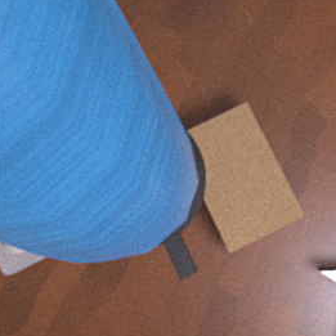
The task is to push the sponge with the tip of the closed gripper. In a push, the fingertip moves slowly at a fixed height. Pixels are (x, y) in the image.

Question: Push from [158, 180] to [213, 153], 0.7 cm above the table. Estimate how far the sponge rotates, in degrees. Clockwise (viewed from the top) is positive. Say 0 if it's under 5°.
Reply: 18
